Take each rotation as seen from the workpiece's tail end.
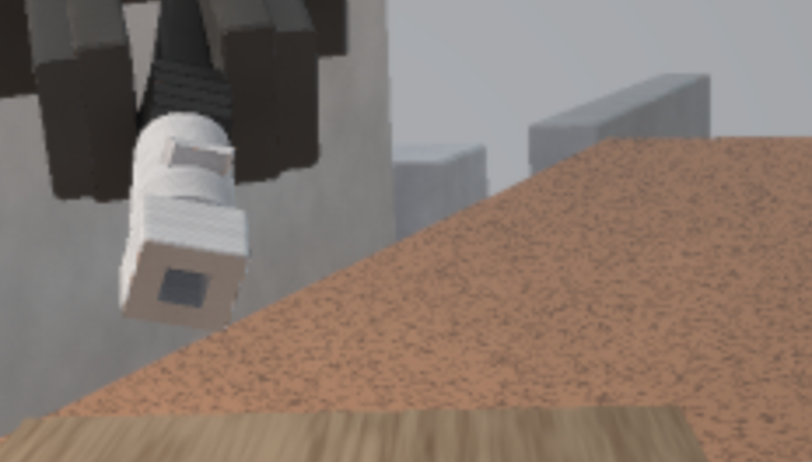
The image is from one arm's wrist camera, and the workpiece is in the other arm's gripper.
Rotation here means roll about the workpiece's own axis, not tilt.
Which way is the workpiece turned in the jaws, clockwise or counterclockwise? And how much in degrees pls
Counterclockwise, 17°
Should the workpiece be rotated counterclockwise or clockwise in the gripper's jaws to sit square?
Clockwise
